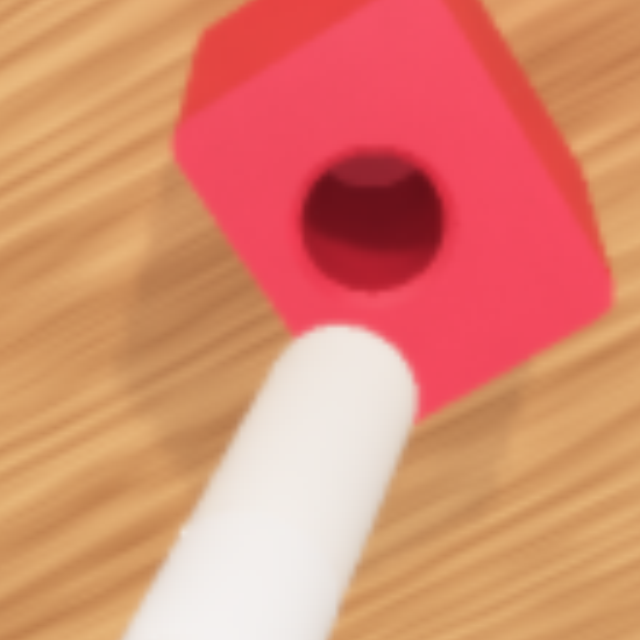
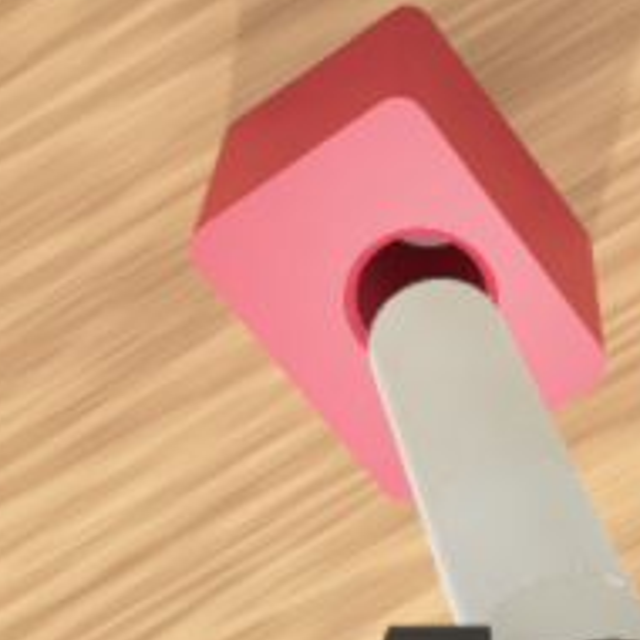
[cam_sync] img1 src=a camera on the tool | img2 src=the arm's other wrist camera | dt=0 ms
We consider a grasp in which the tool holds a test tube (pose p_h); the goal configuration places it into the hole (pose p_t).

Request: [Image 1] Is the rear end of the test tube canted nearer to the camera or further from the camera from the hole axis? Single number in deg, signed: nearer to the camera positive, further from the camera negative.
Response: 0

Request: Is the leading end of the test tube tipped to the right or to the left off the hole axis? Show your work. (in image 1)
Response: Leading end at (343, 393)
50 mm back along its center line: (257, 577)
If it were straight, that would be at (340, 580)
The difference has a component of 83.2 px to the left
At about 9.94 px/mm, that's 83.2 / 9.94 = 8.4 mm
Its rear end leans asin(8.4 / 50) = 10° that way, so its leading end points to the right
Answer: Right

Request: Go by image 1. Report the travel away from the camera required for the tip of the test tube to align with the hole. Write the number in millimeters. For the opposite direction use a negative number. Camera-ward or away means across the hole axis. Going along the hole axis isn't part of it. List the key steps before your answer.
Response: Image 1: leading end at (343, 393), hole at (372, 227)
Image 2: leading end at (437, 342), hole at (421, 301)
Let g be the gap along the axis, d the offset away from image 1's camera, and s the offset to the right in image 1
s ≈ -3.4 mm
In image 1 it looks 19.4 mm out along the axis: 0.31 g + 0.95 d + 0.02 s = 19.4
In image 2 it looks 5.1 mm out along the axis: 0.37 g - 0.92 d + 0.12 s = 5.1
Solving: g = 36.3 mm, d = 8.6 mm
Answer: -8.6
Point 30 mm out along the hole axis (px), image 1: (373, 306)
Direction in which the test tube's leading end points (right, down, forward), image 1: [0.24, -0.46, 0.86]
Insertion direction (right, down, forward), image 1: [0.07, -0.47, 0.88]
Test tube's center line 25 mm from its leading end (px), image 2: (469, 422)
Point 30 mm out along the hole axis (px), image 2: (416, 386)
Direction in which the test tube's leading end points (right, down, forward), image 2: [-0.24, -0.45, 0.86]
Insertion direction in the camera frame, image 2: [-0.07, -0.46, 0.88]
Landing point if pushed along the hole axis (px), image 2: (441, 242)
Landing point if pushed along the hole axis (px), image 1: (346, 290)

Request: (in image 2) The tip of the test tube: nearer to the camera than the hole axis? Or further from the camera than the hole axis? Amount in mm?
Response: 9.0 mm nearer

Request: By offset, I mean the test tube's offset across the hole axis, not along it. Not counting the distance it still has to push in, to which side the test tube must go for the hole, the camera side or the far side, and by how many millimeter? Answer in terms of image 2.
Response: To the far side, 9.0 mm.
